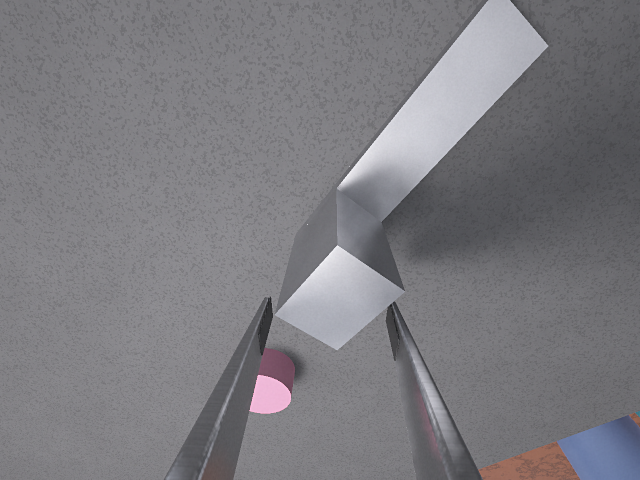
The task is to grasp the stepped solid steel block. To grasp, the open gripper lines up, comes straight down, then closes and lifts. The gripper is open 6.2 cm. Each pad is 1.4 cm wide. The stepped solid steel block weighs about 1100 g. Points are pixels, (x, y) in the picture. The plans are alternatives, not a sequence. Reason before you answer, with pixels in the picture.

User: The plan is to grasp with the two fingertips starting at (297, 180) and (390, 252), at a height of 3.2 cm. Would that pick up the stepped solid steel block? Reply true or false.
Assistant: Way in: clear.
The fingers overlap it by 4.3 cm from their tips.
Width at the pads: 3.3 cm
Once gripped, the pads press on it head-on.
Weight: about 1100 g
Center of mass: (359, 221), 0.1 cm horizontally from the middle of where it's gripped
The pads can hold that.
Answer: true

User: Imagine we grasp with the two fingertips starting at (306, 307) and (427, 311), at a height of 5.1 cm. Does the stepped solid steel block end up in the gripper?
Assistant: Way in: a finger hits the stepped solid steel block at (299, 328).
Answer: No.

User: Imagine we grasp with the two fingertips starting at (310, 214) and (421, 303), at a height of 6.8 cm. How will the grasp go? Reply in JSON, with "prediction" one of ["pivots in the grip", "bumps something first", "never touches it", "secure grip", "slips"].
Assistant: Way in: clear.
The fingers overlap it by 0.7 cm from their tips.
Width at the pads: 3.3 cm
Once gripped, the pads press on it head-on.
Weight: about 1100 g
Center of mass: (359, 221), 0.1 cm horizontally from the middle of where it's gripped
The pads can hold that.
Answer: {"prediction": "secure grip"}

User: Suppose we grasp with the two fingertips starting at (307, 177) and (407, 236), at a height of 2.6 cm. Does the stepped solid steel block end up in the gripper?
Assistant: Way in: clear.
The fingers overlap it by 4.8 cm from their tips.
Width at the pads: 3.3 cm
Once gripped, the pads press on it head-on.
Weight: about 1100 g
Center of mass: (359, 221), 0.2 cm horizontally from the middle of where it's gripped
The pads can hold that.
Answer: Yes

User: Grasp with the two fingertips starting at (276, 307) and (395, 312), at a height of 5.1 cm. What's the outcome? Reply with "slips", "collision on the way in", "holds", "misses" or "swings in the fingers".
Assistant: Way in: clear.
The fingers overlap it by 2.4 cm from their tips.
They meet a corner or a slope.
That's too steep for friction to hold.
Answer: slips
